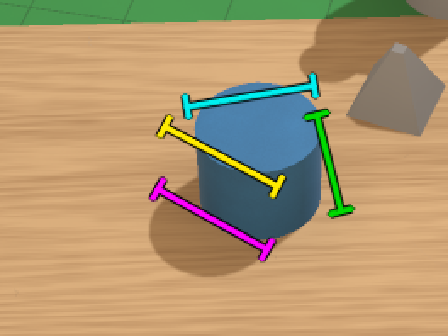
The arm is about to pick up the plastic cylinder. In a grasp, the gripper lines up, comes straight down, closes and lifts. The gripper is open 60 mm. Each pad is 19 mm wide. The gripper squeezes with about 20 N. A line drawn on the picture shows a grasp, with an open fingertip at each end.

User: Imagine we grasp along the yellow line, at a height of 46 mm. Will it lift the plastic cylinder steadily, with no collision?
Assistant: No.
